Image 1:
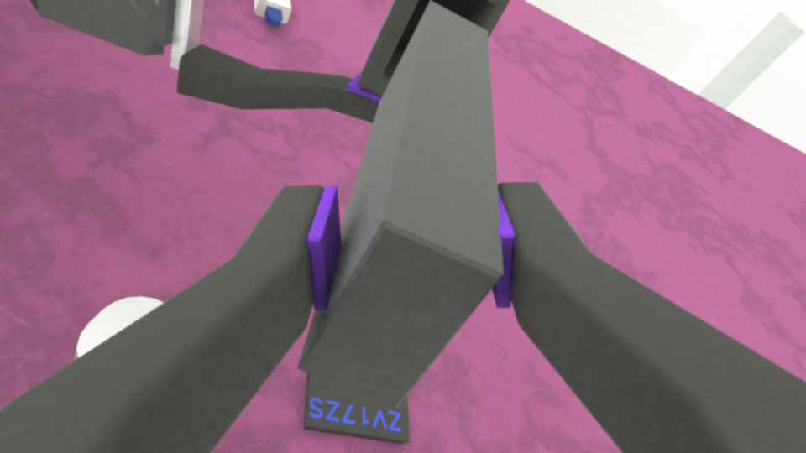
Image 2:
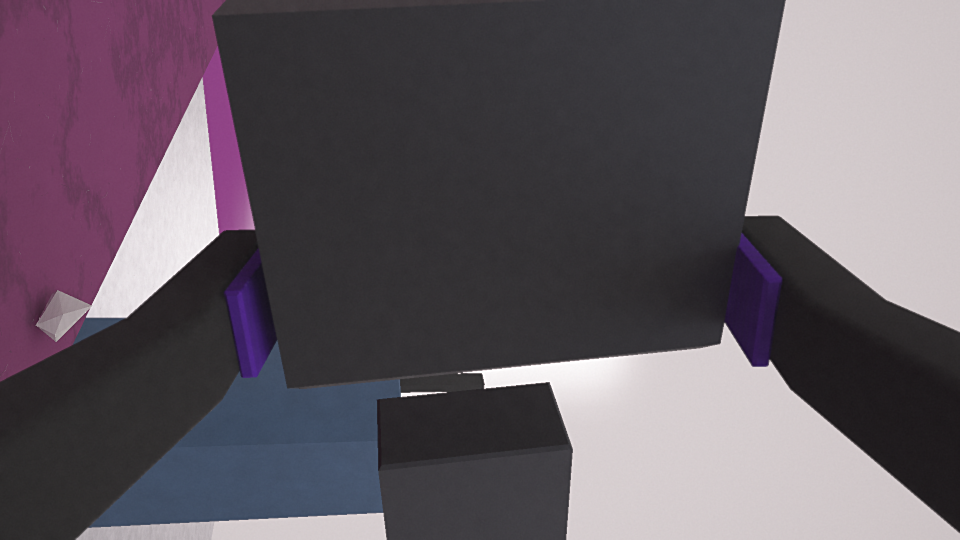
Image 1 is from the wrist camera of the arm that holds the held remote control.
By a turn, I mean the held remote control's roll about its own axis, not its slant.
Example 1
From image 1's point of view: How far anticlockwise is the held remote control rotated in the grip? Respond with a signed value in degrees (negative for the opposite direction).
-27
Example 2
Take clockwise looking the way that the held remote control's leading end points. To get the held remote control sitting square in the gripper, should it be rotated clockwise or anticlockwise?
Anticlockwise
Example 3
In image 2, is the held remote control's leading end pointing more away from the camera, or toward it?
Toward
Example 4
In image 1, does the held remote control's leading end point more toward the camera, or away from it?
Away
